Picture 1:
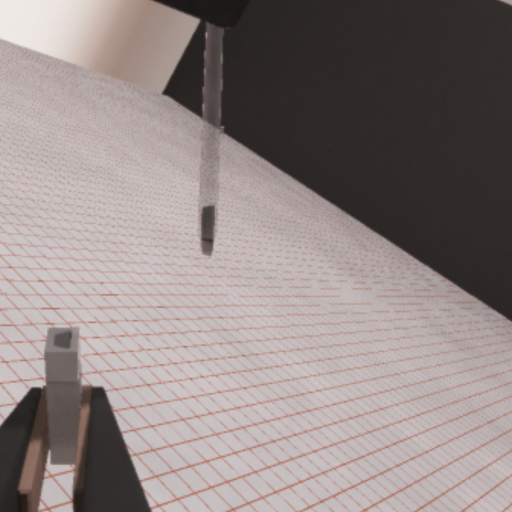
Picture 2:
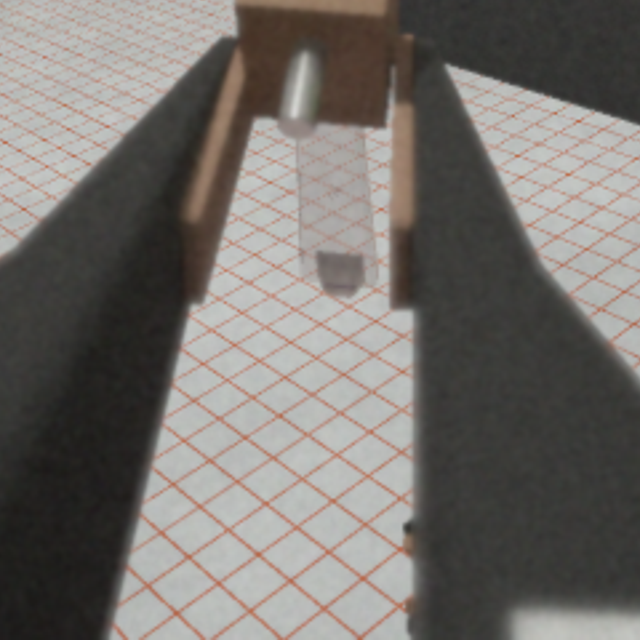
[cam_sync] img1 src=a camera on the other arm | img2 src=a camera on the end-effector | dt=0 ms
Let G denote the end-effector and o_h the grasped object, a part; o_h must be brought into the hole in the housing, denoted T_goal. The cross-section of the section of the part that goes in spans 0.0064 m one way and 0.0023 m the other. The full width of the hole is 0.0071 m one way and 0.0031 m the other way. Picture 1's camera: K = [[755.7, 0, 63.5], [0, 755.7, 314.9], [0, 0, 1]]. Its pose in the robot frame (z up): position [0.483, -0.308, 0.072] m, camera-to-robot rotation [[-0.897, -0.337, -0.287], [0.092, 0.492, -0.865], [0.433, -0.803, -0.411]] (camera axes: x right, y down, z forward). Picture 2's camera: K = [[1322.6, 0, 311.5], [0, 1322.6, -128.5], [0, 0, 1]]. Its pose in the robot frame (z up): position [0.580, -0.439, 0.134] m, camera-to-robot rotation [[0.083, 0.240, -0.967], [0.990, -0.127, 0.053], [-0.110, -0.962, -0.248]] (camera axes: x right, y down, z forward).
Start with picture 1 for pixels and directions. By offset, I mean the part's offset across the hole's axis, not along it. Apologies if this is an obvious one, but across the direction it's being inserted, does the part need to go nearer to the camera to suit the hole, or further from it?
nearer
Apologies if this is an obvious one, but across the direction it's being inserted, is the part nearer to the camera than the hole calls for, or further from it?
further
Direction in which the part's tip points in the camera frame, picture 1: [0.06, 0.86, 0.50]
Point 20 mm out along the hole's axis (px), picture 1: [57, 232]
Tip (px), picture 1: [206, 251]
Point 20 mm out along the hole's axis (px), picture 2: [442, 460]
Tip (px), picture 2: [340, 291]
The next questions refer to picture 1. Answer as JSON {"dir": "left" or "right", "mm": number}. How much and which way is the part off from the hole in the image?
{"dir": "right", "mm": 26.3}
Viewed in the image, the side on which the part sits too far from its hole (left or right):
Right
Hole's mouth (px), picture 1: [62, 339]
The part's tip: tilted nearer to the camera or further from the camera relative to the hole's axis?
Further
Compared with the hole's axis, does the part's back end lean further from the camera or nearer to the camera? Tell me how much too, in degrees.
Nearer, 6 degrees
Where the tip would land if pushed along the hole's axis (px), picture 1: [204, 307]
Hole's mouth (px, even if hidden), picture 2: [456, 529]
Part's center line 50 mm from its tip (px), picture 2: [324, 58]
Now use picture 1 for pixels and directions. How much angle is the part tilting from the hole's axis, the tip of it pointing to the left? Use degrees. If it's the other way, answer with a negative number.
-1
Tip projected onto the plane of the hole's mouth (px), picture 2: [352, 333]
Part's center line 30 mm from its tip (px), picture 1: [212, 87]
